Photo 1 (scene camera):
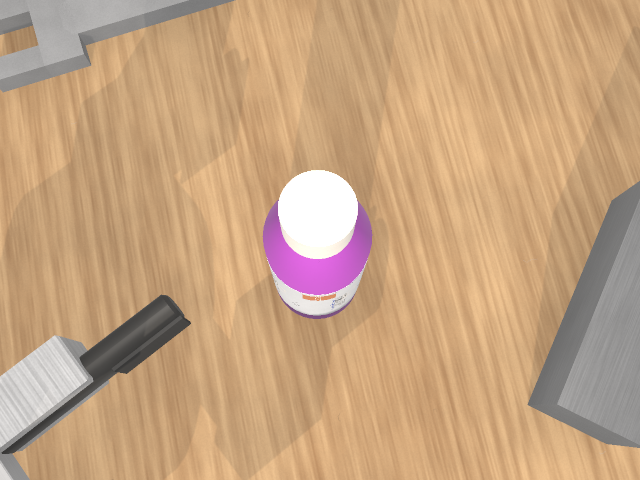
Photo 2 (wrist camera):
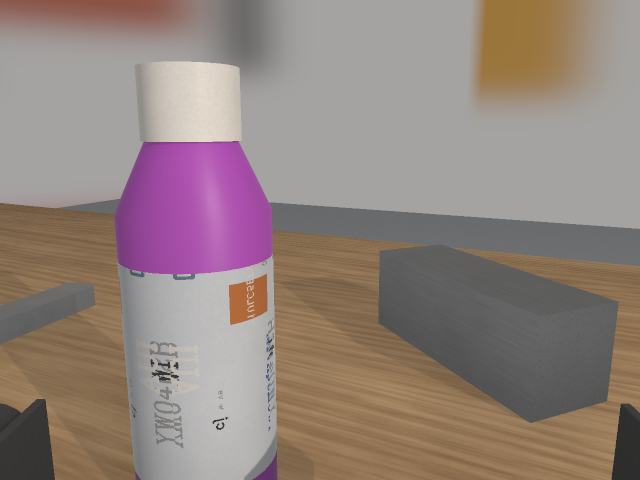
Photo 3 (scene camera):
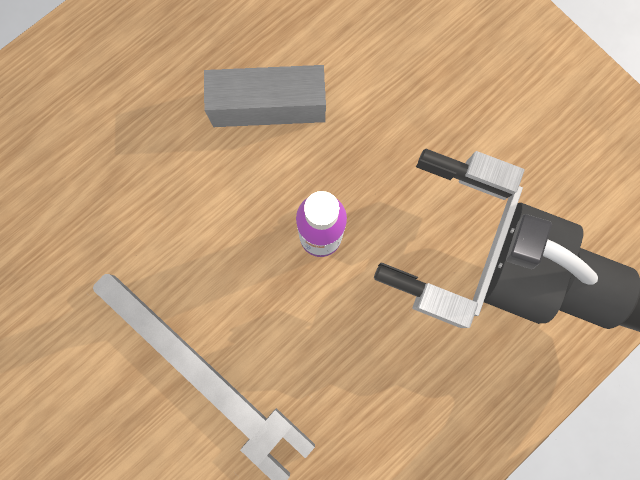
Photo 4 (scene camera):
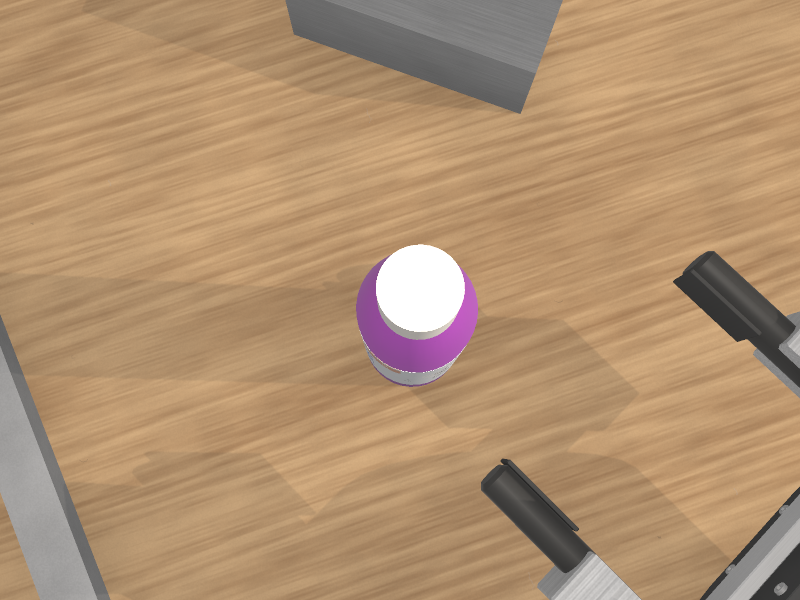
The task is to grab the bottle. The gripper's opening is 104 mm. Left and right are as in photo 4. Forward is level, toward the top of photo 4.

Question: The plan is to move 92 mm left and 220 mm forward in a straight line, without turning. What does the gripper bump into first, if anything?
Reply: The bottle
